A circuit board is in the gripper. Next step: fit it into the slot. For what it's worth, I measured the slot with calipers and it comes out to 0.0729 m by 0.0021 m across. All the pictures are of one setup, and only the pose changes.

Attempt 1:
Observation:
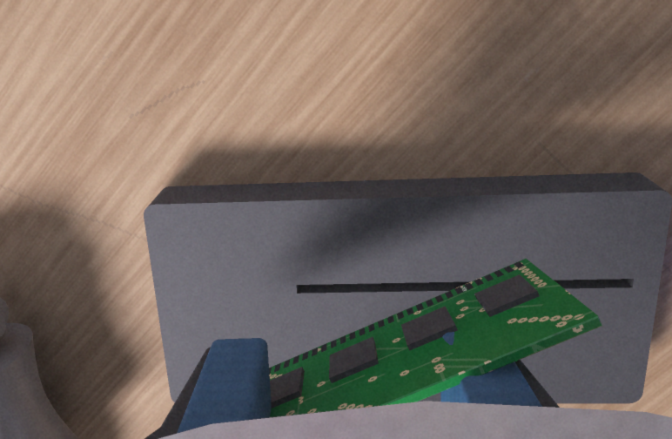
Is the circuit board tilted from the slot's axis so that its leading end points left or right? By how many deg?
left, 3°

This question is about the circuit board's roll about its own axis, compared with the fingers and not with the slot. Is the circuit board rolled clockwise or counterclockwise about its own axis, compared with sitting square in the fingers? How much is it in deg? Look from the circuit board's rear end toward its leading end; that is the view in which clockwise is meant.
counterclockwise, 22°

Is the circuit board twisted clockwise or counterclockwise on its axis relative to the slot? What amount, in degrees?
counterclockwise, 23°

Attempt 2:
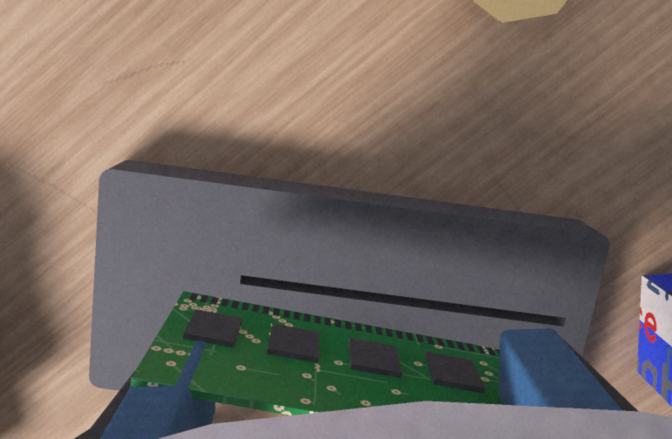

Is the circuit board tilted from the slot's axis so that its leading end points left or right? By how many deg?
0°

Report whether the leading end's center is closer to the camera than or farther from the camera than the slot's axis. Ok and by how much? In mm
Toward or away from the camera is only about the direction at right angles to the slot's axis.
closer, 3.5 mm

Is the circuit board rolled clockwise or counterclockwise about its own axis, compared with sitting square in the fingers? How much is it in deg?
clockwise, 13°

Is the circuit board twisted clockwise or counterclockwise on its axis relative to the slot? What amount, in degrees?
clockwise, 3°

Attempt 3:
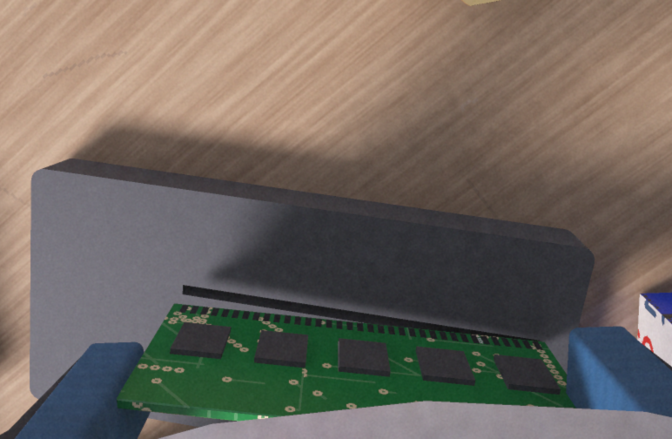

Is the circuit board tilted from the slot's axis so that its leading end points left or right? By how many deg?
left, 4°

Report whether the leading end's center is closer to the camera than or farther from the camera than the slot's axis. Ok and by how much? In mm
farther, 0.2 mm

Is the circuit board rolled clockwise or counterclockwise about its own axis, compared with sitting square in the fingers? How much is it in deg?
clockwise, 8°

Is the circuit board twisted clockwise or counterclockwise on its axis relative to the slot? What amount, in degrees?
counterclockwise, 2°
